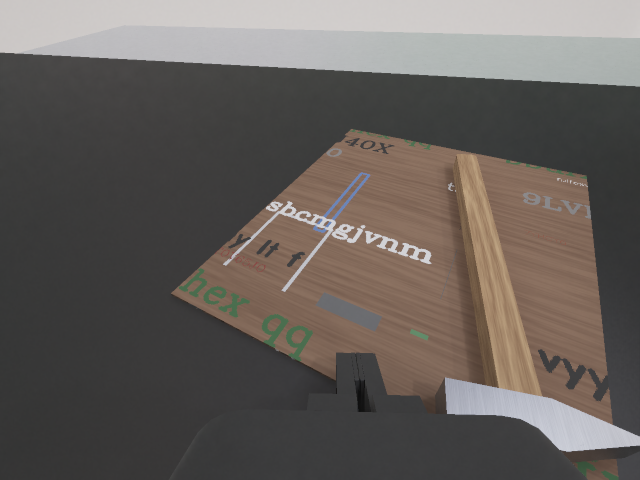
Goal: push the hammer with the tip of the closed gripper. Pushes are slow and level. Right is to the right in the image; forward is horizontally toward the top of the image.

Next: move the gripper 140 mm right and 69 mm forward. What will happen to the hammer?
It slides, and turns clockwise by about 25° (seen from above).

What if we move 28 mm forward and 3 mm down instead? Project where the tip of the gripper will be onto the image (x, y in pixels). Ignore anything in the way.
(351, 330)

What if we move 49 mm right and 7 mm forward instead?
(441, 358)

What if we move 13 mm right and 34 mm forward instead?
(371, 318)
